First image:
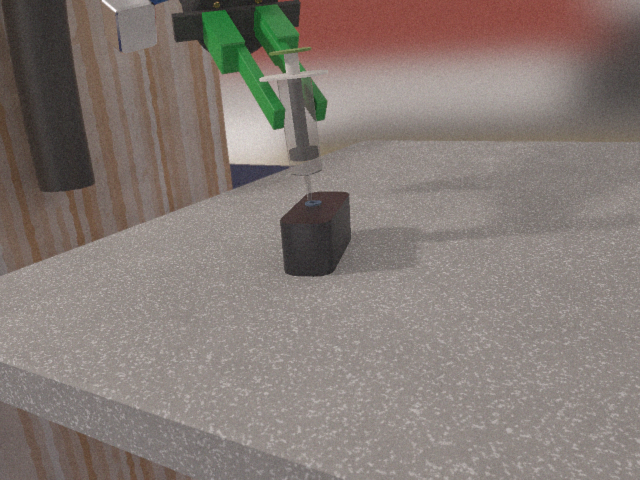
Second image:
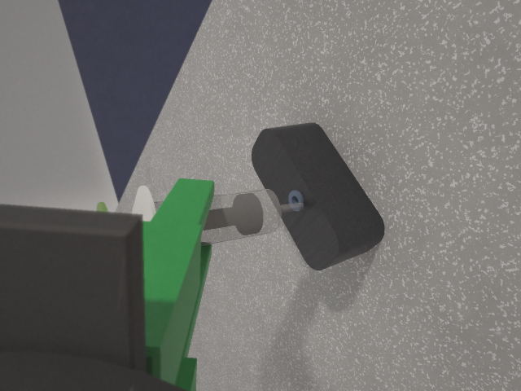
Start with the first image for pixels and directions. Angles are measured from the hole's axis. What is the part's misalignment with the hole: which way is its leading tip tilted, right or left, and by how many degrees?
Right, 3 degrees
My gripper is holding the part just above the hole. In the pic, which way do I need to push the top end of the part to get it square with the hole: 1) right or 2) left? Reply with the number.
1
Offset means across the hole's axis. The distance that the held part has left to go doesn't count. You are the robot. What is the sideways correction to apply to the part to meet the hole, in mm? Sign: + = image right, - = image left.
+2 mm
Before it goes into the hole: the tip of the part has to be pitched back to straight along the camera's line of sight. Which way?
Toward the lens
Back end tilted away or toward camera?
toward
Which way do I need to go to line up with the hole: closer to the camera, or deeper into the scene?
Closer to the camera.
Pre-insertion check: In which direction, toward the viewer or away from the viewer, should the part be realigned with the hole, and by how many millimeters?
Toward the viewer, 6 mm
